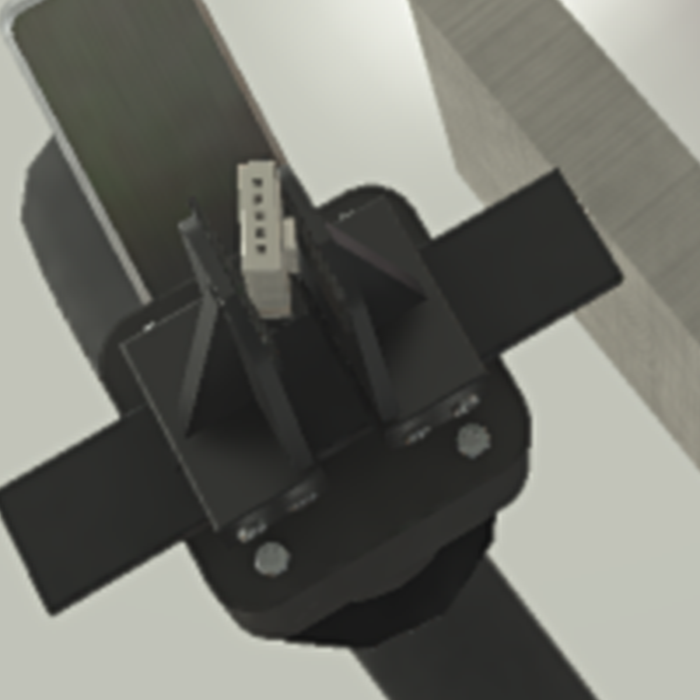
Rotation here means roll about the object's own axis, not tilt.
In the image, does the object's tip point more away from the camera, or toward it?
Toward
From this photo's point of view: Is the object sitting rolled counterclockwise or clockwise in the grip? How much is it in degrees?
25 deg clockwise
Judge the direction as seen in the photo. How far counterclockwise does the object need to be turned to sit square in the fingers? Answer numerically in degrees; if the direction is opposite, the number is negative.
25
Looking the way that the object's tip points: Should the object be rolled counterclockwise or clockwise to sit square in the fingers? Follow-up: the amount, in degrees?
25 deg clockwise
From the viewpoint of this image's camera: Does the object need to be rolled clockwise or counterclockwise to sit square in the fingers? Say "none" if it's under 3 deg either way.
Counterclockwise
